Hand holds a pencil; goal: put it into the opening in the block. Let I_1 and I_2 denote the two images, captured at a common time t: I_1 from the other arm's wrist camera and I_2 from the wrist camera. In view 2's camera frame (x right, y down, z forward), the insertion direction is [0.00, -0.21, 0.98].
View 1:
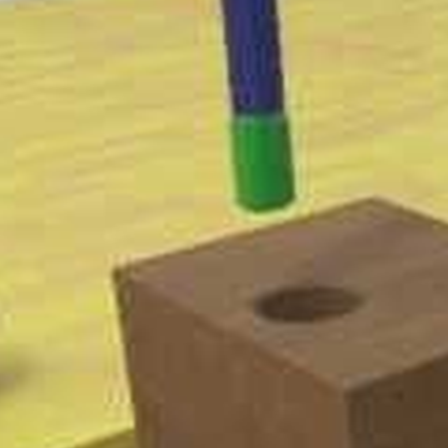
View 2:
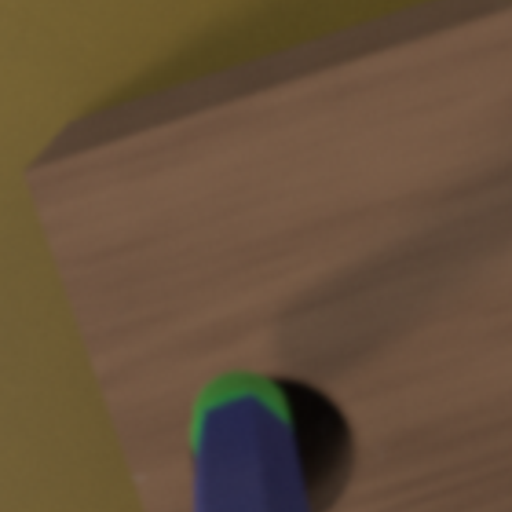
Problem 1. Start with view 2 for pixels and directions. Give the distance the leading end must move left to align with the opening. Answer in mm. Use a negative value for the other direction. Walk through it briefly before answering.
Leading end at [240, 416], opening at [276, 456]
Gap along the axis ≈ 12.2 mm
Pushed straight in, it lands at [242, 386]
Its miss has a component of 33.7 px left
Scale that way ≈ 10.6 px/mm
Offset = 33.7 / 10.6 = 3.2 mm
Final answer: -3.2
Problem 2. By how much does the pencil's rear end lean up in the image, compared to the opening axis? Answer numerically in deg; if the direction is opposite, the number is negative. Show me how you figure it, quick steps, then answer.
Leading end at [240, 416]
30 mm back along its center line: [246, 479]
If it were straight, that would be at [233, 505]
The difference has a component of 25.6 px up in the image
At about 12.74 px/mm, that's 25.6 / 12.74 = 2.0 mm
Its rear end leans asin(2.0 / 30) = 4° that way, so its leading end points down in the image
Final answer: 4
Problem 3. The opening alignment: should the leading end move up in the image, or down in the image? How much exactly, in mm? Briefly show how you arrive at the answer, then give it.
Leading end at [240, 416], opening at [276, 456]
Gap along the axis ≈ 12.2 mm
Pushed straight in, it lands at [242, 386]
Its miss has a component of 69.5 px up in the image
Scale that way ≈ 10.32 px/mm
Offset = 69.5 / 10.32 = 6.7 mm
Final answer: 6.7 mm down
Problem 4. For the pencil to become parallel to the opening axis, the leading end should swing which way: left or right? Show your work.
Leading end at [240, 416]
30 mm back along its center line: [246, 479]
If it were straight, that would be at [233, 505]
The difference has a component of 12.6 px right
At about 13.17 px/mm, that's 12.6 / 13.17 = 1.0 mm
Its rear end leans asin(1.0 / 30) = 2° that way, so its leading end points left
Final answer: right
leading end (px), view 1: [266, 206]
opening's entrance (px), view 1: [309, 300]
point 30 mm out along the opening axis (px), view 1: [289, 86]
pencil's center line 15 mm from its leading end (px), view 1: [257, 98]
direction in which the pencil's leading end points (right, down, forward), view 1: [0.04, 0.94, 0.34]
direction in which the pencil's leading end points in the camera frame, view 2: [-0.04, -0.14, 0.99]
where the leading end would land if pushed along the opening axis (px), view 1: [275, 289]
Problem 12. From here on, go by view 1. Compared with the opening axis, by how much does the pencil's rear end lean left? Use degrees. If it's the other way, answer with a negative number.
-1
